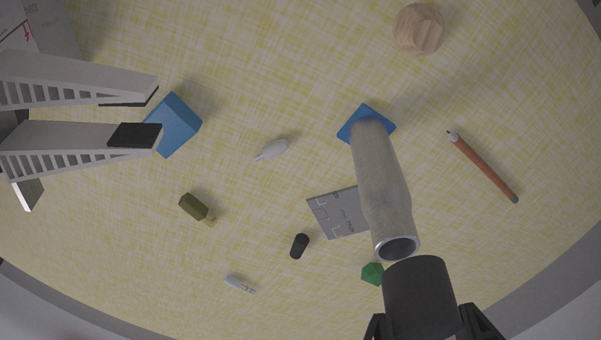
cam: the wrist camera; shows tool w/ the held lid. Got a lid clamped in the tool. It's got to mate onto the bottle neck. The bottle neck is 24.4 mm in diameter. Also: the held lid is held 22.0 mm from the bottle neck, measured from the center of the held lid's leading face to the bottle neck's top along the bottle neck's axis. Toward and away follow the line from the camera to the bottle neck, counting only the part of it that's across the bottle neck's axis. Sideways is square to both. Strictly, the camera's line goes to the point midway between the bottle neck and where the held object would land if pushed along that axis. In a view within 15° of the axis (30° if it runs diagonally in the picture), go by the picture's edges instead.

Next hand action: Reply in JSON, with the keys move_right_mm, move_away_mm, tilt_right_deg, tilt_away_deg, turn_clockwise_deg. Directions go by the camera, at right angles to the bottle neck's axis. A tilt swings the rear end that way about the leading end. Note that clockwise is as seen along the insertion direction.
{"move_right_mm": -4.7, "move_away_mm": 11.8, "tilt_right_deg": 0, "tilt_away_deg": 0, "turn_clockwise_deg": 0}
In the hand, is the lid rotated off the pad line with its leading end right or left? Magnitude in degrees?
0 degrees
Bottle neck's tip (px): (397, 249)
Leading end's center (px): (413, 273)
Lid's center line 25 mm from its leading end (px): (424, 326)
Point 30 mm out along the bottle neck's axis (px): (408, 302)
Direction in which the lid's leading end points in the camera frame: [0.02, -0.63, 0.78]
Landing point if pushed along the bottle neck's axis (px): (403, 234)
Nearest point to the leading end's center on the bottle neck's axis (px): (405, 287)
